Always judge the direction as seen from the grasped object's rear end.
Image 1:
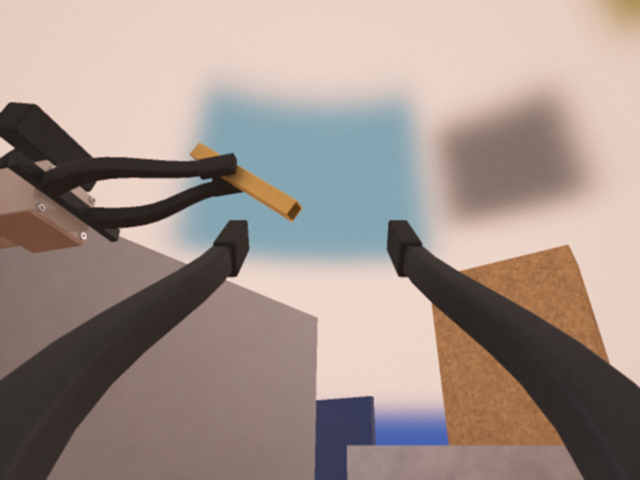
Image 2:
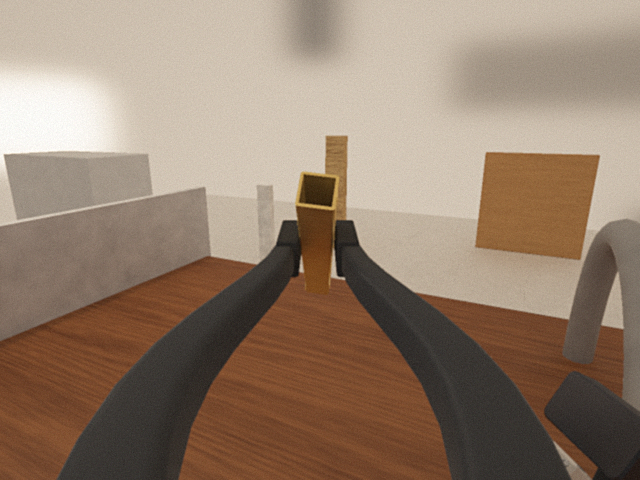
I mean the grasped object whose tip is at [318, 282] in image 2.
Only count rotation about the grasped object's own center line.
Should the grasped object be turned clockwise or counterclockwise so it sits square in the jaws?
counterclockwise
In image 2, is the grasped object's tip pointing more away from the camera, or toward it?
away
